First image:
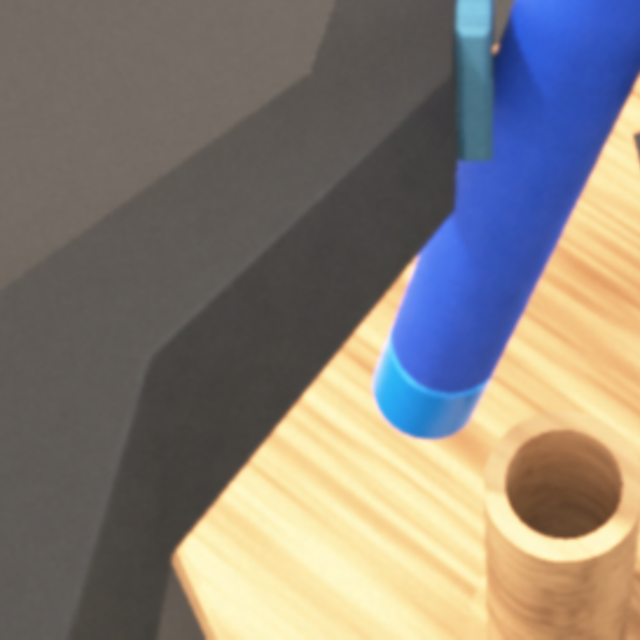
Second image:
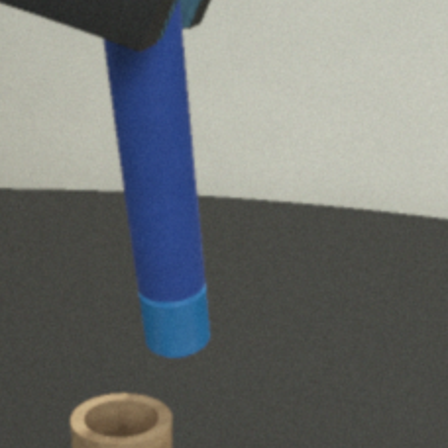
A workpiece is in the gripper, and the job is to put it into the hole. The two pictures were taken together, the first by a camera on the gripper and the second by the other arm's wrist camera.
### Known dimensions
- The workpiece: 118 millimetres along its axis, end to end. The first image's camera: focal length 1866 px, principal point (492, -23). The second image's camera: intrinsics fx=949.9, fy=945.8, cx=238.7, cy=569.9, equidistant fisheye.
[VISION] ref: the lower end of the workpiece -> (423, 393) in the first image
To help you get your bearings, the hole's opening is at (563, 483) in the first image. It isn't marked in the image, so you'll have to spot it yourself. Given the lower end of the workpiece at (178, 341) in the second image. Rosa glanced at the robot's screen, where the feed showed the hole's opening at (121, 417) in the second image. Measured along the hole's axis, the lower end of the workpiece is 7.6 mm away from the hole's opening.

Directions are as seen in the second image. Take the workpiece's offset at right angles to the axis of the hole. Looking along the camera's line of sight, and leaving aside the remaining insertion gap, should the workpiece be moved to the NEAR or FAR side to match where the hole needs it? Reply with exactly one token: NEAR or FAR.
NEAR
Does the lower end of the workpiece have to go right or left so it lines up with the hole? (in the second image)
left
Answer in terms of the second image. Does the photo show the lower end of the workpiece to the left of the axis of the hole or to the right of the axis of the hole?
right
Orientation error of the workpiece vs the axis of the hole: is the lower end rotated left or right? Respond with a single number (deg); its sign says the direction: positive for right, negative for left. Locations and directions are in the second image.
+6
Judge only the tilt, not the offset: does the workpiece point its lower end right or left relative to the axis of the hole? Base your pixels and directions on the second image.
right
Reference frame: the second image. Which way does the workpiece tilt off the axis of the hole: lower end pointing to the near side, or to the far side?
far side
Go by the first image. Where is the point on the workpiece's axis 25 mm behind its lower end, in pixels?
(475, 273)
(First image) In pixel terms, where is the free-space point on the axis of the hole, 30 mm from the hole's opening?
(571, 329)
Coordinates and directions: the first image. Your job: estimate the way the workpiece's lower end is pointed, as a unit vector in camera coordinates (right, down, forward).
[-0.21, 0.60, 0.77]
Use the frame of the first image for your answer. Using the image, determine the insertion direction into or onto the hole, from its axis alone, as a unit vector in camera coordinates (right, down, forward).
[0.01, 0.65, 0.76]
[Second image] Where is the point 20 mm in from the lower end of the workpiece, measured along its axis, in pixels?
(166, 239)
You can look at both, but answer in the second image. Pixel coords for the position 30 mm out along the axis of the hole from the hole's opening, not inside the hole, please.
(117, 238)
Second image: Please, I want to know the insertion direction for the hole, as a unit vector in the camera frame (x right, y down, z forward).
[-0.04, 0.77, 0.63]
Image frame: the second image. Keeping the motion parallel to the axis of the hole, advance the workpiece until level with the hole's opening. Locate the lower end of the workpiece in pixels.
(177, 382)
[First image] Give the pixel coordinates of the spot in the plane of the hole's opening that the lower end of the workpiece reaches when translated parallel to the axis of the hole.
(426, 429)
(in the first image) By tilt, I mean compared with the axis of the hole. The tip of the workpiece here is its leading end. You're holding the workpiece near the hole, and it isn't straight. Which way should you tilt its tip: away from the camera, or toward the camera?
toward
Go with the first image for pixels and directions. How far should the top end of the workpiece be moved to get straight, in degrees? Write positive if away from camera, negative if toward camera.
+3°
